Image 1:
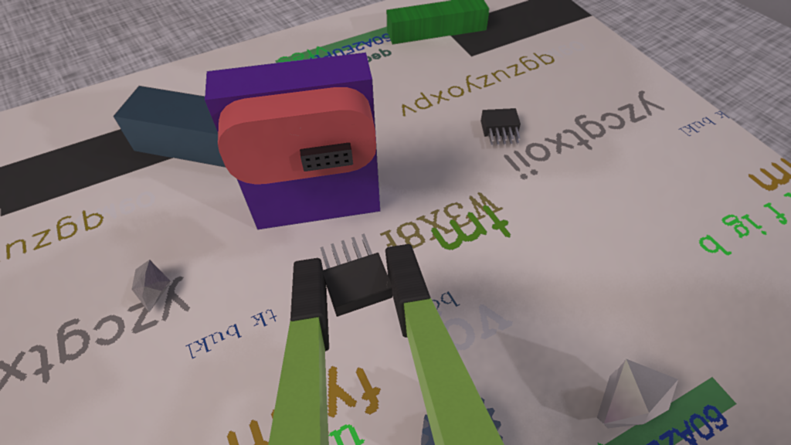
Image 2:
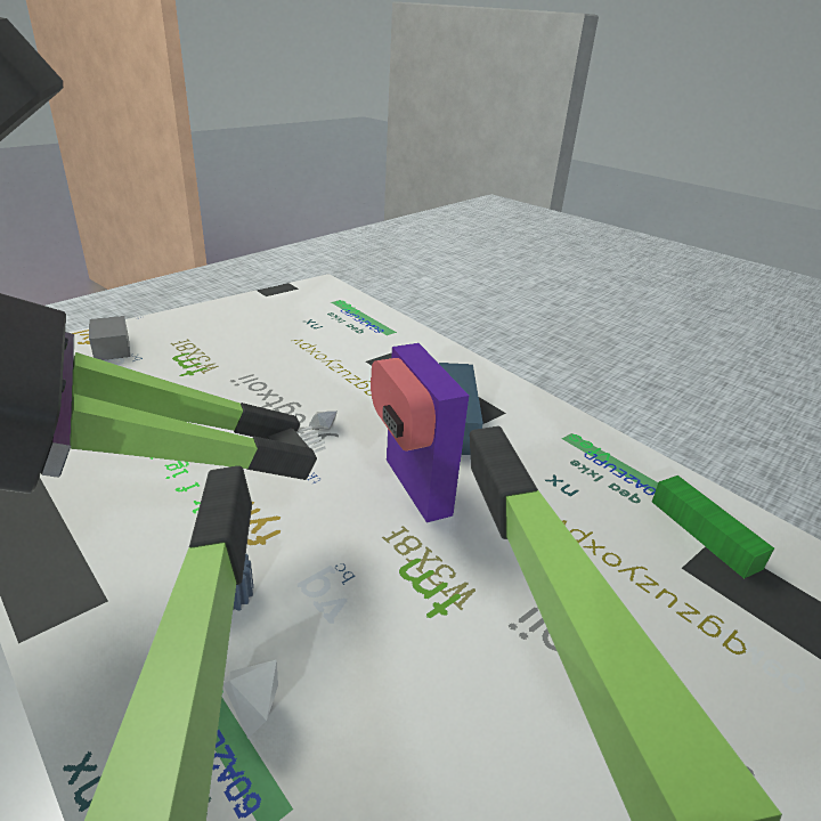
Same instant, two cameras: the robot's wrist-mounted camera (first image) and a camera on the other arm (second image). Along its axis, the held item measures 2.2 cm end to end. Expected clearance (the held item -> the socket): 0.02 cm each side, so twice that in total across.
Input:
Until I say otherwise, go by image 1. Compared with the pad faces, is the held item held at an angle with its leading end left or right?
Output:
left
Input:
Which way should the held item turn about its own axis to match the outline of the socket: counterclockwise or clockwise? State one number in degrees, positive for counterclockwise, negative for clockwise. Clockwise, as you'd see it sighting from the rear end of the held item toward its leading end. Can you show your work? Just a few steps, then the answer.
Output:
Across its leading end, its midline runs from (320, 250) to (364, 236)
Matched to the socket, that would run from (320, 250) to (364, 236)
So it's rolled about 0°
=> 0
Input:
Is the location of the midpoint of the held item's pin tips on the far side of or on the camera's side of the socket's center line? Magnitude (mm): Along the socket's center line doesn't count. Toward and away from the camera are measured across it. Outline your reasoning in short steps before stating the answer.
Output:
Image 1: leading end at (342, 243), socket at (327, 160)
Image 2: leading end at (318, 437), socket at (389, 421)
Let g be the gap along the axis, d the offset away from image 1's camera, and s the offset to the right in image 1
s ≈ 1.4 mm
In image 1 it looks 27.4 mm out along the axis: 0.72 g + 0.69 d = 27.4
In image 2 it looks 0.9 mm across the axis (down is positive): 0.79 d + 0.61 s = 0.9
Solving: g = 38.0 mm, d = 0.1 mm
=> far side, 0.1 mm
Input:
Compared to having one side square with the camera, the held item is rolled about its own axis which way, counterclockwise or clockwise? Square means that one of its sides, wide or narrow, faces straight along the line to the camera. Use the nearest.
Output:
clockwise
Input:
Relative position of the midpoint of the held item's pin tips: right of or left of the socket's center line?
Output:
right
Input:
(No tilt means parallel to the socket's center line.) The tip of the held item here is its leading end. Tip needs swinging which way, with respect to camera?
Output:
Away from the camera.
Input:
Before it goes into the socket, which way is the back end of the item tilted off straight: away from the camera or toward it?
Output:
The back end is tilted 4° away from the camera.
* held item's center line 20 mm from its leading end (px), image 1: (362, 296)
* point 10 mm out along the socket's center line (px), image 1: (330, 180)
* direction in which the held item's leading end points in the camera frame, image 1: [-0.35, -0.80, 0.49]
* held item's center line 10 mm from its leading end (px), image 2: (299, 444)
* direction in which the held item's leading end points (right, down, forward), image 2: [0.83, -0.33, 0.45]
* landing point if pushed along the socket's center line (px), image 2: (390, 423)
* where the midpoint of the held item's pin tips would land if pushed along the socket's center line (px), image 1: (331, 160)
